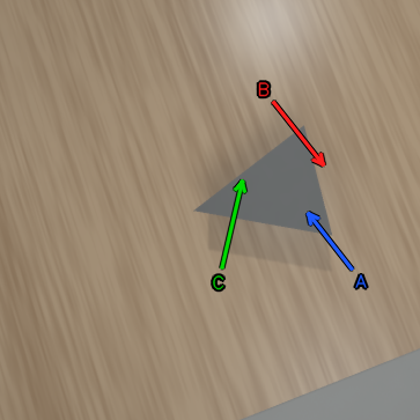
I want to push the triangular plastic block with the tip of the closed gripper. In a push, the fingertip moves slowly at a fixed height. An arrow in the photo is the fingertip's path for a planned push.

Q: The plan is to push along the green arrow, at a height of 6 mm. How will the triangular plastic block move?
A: It slides, and turns clockwise by about 50° (seen from above).
